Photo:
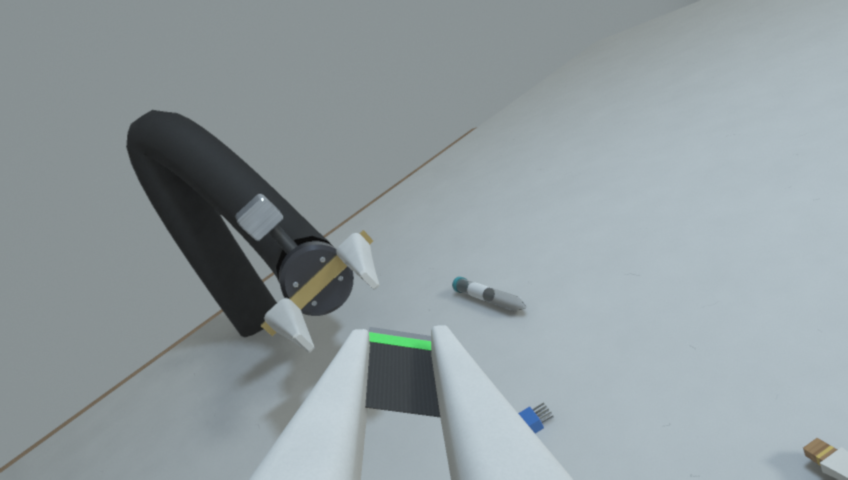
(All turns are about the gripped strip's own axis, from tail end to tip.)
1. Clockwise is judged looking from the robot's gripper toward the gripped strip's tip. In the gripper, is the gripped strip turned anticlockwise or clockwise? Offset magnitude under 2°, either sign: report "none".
clockwise
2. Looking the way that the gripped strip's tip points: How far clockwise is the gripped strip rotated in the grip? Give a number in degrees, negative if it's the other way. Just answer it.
12.1
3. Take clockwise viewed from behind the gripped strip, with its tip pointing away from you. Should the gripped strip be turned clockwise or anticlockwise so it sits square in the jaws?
anticlockwise
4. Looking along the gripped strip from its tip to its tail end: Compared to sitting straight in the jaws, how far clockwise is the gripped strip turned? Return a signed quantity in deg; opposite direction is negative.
-12.1
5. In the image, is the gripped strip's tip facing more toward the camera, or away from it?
away
